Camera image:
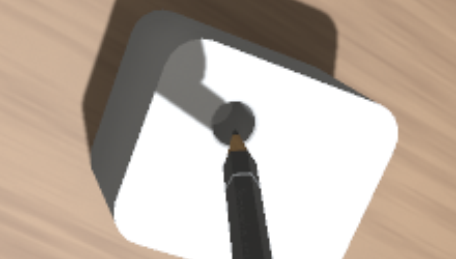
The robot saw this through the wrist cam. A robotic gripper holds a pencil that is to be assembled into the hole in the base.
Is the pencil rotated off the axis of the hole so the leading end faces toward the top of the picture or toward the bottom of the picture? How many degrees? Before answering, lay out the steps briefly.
Leading end at (234, 131)
50 mm back along its center line: (248, 228)
If it were straight, that would be at (295, 191)
The difference has a component of 37.3 px toward the bottom of the picture
At about 4.49 px/mm, that's 37.3 / 4.49 = 8.3 mm
Its back end leans asin(8.3 / 50) = 10° that way, so its leading end points toward the top of the picture
=> 10° up
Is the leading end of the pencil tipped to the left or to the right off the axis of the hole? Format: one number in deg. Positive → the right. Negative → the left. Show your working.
Leading end at (234, 131)
50 mm back along its center line: (248, 228)
If it were straight, that would be at (295, 191)
The difference has a component of 43.4 px to the left
At about 4.51 px/mm, that's 43.4 / 4.51 = 9.6 mm
Its back end leans asin(9.6 / 50) = 11° that way, so its leading end points to the right
=> 11
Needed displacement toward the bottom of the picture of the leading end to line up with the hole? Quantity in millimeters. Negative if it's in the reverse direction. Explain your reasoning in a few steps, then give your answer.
Leading end at (234, 131), hole at (234, 124)
Gap along the axis ≈ 2.3 mm
Pushed straight in, it lands at (232, 128)
Its miss has a component of 4.5 px toward the bottom of the picture
Scale that way ≈ 3.86 px/mm
Offset = 4.5 / 3.86 = 1.2 mm
=> -1.2
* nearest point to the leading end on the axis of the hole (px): (236, 126)
